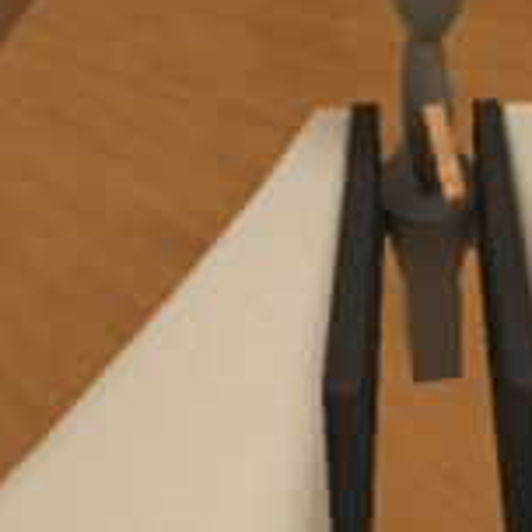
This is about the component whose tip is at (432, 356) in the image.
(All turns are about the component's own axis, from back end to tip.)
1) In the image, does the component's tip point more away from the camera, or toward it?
Away
